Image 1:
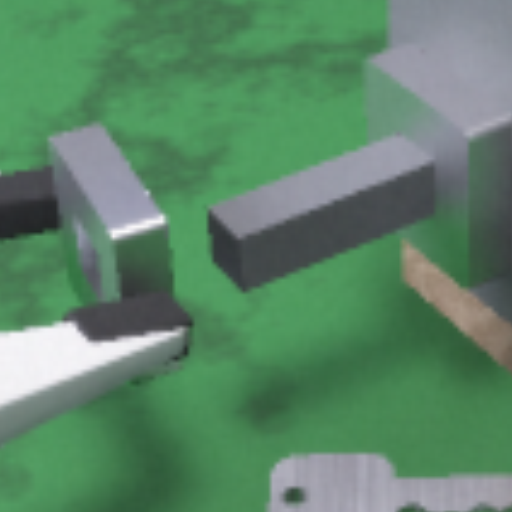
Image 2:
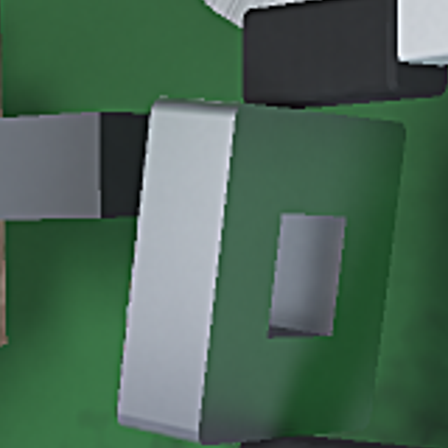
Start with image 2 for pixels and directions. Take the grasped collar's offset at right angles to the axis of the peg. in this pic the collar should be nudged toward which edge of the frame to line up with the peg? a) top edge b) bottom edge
a
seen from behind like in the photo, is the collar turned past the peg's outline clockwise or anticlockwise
clockwise
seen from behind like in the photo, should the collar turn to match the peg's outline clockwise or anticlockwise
anticlockwise
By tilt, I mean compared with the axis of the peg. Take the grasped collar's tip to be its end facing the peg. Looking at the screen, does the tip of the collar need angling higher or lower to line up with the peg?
Lower
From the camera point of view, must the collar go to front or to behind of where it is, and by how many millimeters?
To front, 0.7 mm
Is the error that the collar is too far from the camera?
Yes
